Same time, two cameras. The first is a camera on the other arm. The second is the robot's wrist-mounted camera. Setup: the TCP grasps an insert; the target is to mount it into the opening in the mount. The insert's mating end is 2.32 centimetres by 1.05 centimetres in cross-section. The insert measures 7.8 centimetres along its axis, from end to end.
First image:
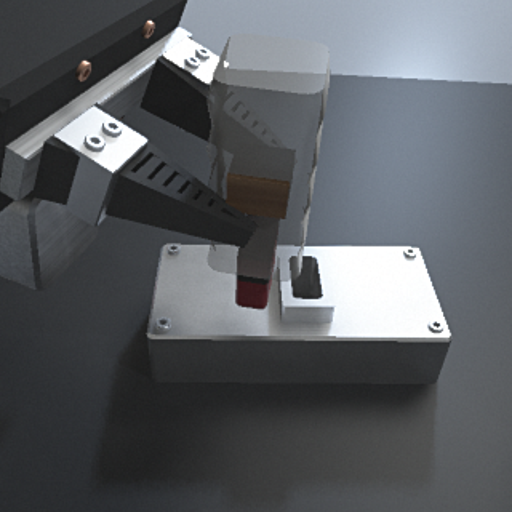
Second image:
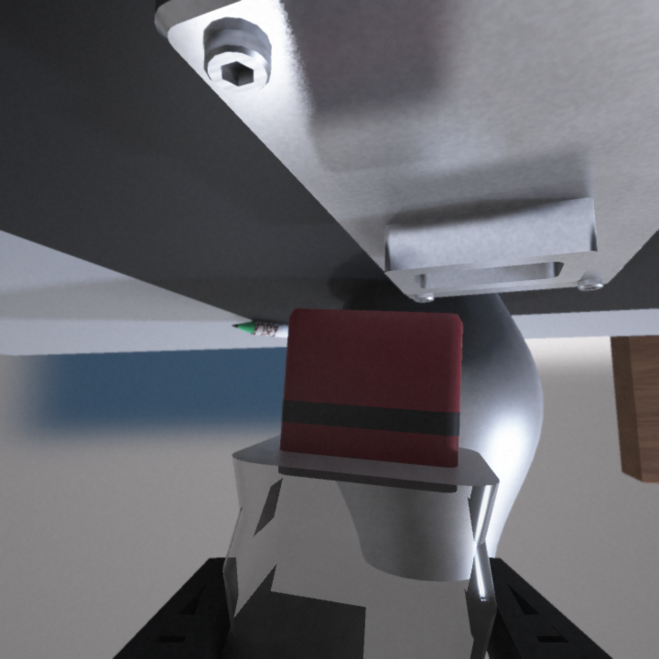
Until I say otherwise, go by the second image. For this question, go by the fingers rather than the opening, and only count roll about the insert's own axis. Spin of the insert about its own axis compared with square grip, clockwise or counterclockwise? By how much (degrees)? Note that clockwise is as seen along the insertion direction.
11° counterclockwise

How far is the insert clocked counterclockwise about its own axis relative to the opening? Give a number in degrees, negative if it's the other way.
-9

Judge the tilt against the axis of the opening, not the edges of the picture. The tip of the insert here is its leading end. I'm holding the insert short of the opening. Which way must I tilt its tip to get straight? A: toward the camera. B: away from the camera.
B

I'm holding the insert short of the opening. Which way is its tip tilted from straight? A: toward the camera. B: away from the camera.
A

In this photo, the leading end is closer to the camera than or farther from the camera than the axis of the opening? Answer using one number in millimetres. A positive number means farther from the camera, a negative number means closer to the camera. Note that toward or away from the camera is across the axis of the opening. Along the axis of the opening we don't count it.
-17

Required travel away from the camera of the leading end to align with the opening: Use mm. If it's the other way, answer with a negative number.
17

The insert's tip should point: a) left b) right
a
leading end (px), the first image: (255, 283)
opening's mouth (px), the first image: (305, 276)
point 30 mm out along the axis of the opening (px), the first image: (313, 208)
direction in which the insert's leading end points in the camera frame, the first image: [-0.06, 0.72, 0.69]
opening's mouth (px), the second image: (485, 276)
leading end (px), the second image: (375, 315)
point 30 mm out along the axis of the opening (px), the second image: (493, 456)
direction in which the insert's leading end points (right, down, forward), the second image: [0.06, -0.99, 0.09]
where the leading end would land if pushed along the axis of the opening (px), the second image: (374, 253)
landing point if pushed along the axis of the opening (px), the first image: (254, 303)
